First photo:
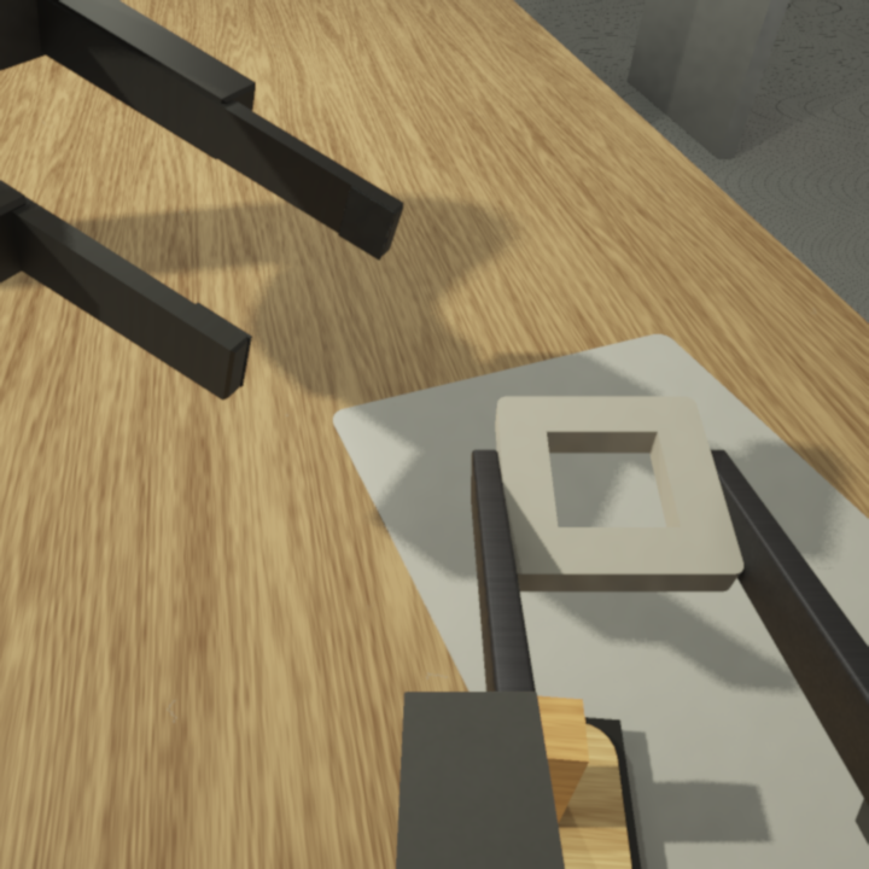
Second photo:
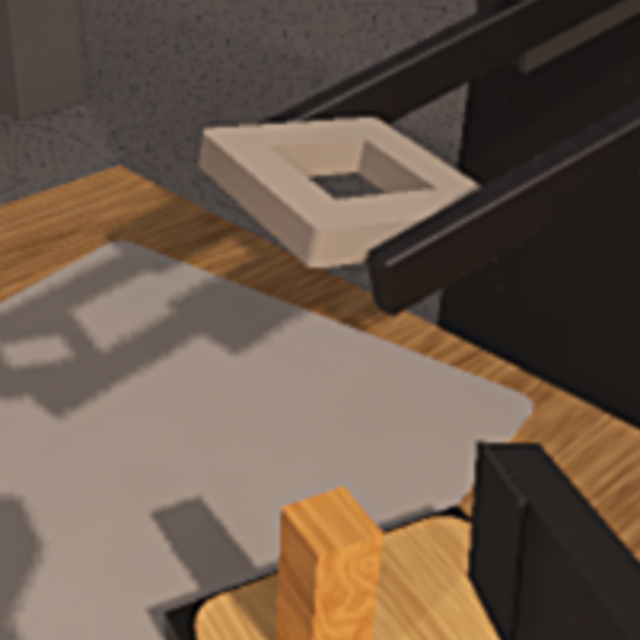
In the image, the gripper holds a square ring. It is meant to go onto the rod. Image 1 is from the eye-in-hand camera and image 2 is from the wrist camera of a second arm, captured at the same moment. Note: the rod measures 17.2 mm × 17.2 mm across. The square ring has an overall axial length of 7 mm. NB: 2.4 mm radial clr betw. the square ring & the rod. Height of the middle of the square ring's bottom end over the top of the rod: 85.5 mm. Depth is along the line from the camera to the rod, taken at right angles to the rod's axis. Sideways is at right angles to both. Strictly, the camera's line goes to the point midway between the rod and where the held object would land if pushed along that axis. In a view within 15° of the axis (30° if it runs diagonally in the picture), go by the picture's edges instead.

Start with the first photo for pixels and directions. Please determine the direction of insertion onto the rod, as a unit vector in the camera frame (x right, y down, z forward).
[-0.07, 0.72, 0.69]
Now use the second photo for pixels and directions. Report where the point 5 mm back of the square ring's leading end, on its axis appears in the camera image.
(348,177)
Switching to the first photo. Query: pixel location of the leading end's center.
(603,498)
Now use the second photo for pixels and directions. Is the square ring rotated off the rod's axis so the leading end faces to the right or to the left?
Left
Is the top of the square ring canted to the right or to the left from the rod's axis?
Right
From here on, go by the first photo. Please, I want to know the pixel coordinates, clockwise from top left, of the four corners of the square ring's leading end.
(494,418), (685,418), (733,592), (506,592)
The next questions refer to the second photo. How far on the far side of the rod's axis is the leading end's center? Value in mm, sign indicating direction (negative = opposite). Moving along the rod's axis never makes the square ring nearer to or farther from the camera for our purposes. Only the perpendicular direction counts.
-7.6
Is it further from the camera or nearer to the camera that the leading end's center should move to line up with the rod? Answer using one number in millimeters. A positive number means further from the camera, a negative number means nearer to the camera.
+7.6
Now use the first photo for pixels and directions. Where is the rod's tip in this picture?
(554,726)
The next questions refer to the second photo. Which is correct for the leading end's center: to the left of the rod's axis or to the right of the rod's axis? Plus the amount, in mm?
2.2 mm left
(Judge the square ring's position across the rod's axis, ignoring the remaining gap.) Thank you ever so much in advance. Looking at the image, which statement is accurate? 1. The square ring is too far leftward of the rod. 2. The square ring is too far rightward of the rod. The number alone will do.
1
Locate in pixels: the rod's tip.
(331,519)
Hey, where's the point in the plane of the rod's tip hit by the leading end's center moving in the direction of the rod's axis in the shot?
(320,542)
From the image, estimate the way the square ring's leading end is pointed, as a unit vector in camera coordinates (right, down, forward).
[-0.14, 0.85, 0.50]
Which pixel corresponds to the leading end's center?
(342,202)
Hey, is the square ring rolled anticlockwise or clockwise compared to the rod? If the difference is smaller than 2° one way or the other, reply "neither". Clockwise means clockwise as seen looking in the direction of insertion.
Anticlockwise
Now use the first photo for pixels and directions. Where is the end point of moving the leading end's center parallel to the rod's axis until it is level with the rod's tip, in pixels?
(534,704)
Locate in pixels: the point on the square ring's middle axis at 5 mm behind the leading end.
(608,483)
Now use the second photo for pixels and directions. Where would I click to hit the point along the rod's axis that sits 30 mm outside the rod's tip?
(339,417)
